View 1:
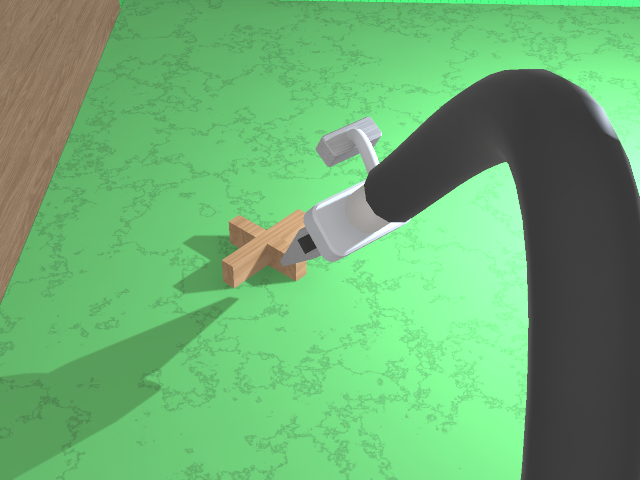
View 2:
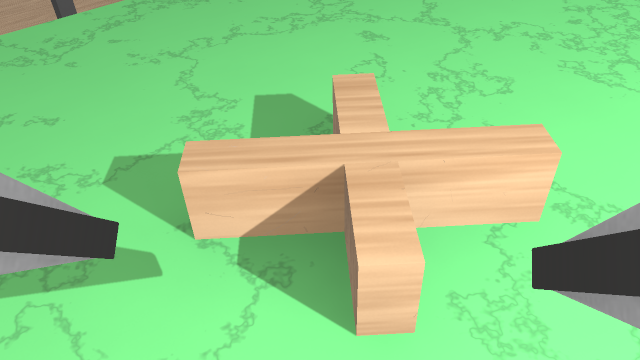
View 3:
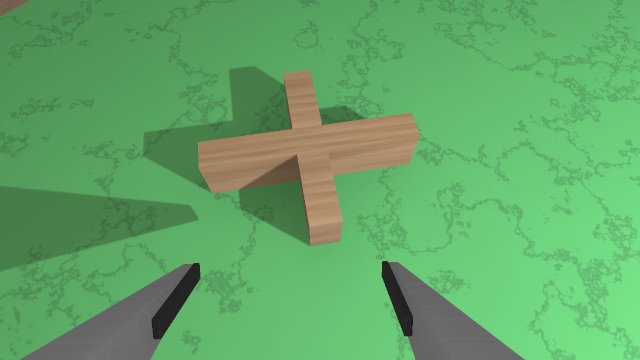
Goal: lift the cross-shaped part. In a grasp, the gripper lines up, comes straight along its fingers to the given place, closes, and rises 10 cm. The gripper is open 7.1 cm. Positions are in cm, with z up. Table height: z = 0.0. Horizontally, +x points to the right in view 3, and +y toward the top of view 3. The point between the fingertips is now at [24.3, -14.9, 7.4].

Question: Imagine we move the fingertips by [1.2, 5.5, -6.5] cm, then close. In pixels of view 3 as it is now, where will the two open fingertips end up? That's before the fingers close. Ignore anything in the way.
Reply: [262, 208] and [378, 207]

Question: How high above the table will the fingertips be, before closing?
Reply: 0.9 cm

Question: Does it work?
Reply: Yes.
